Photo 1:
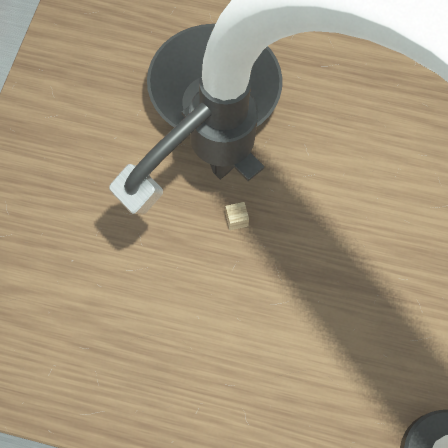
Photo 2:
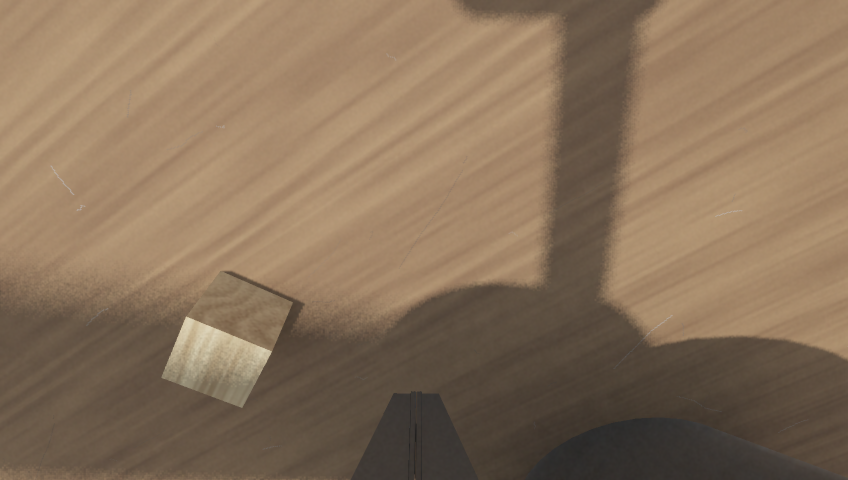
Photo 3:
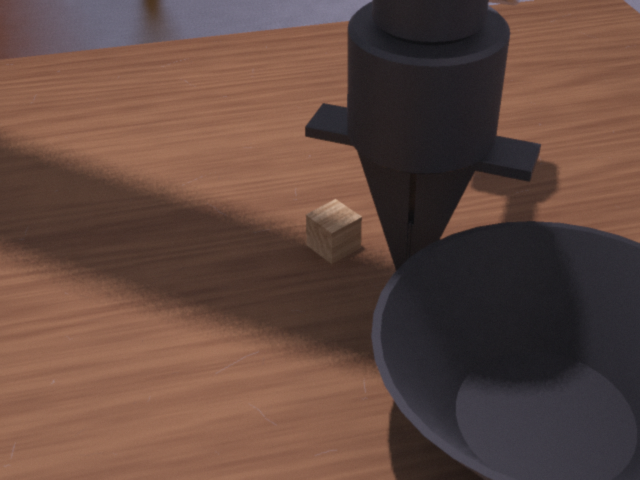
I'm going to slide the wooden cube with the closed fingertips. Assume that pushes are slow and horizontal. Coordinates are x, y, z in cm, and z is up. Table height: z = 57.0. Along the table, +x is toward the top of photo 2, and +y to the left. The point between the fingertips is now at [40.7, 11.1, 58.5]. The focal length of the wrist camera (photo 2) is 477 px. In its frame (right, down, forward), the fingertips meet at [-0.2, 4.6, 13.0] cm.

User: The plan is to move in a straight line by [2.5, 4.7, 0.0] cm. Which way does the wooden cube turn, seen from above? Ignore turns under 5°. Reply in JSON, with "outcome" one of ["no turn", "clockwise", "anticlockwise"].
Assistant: {"outcome": "anticlockwise"}

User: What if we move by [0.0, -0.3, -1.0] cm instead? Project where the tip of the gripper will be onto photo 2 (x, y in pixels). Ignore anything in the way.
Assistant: [426, 381]

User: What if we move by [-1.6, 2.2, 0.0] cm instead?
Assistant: [341, 449]

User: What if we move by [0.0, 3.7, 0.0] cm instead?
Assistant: [279, 407]

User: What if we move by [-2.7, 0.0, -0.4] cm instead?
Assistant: [416, 463]
